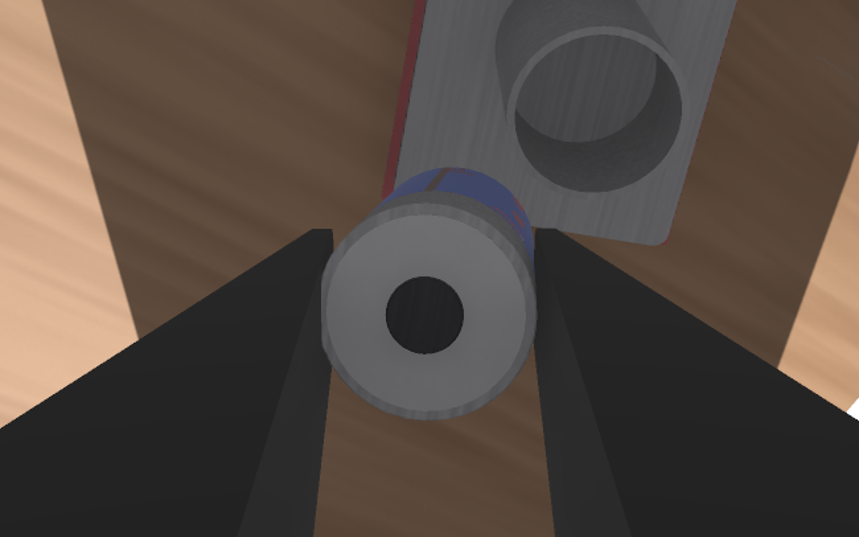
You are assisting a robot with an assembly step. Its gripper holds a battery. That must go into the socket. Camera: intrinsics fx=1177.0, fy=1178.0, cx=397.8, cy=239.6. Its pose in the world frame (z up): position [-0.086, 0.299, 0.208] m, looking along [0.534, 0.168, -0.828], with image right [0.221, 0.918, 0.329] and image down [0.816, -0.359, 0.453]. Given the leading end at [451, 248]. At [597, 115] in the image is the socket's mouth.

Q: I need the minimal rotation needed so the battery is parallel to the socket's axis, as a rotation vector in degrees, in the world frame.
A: [-1, 16, 6]
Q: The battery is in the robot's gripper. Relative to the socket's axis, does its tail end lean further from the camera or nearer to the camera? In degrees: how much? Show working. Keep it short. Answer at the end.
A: Leading end at [451, 248]
50 mm back along its center line: [425, 314]
If it were straight, that would be at [457, 428]
The difference has a component of 108.3 px nearer to the camera
At about 7.3 px/mm, that's 108.3 / 7.3 = 14.8 mm
Its tail end leans asin(14.8 / 50) = 17° that way, so its leading end points further from the camera
Answer: 17 degrees nearer
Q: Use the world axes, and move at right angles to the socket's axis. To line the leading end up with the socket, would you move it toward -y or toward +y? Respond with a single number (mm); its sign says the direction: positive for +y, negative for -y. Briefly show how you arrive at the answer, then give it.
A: Move to the right ≈ 26.6 mm, along [0.01, 0.94, 0.33]
Move further from the camera ≈ -13.3 mm, along [0.99, -0.05, 0.13]
y: 26.6 × 0.94 + -13.3 × -0.05 = 25.7 mm
Answer: +25.7
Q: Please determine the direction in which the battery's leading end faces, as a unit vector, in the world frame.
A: [0.43, 0.32, -0.85]
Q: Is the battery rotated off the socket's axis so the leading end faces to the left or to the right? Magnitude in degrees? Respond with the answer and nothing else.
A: 1 degree right
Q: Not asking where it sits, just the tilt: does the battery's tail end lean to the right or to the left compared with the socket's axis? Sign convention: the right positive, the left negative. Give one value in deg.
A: -1
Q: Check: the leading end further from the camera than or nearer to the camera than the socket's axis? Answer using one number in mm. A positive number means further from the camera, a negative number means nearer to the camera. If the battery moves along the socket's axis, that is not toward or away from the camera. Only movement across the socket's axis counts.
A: +13.3
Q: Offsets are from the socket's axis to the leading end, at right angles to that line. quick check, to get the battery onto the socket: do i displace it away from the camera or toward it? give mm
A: toward the camera, 13.3 mm
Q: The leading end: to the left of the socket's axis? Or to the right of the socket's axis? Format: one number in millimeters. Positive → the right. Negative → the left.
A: -26.6
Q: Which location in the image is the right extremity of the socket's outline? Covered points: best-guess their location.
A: [681, 99]
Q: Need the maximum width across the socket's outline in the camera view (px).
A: 169
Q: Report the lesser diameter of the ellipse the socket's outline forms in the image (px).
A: 155
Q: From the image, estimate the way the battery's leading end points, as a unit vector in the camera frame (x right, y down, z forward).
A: [0.11, -0.15, 0.98]
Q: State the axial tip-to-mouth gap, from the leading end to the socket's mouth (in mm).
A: 10.8
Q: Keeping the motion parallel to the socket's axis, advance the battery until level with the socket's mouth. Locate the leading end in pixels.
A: [450, 220]
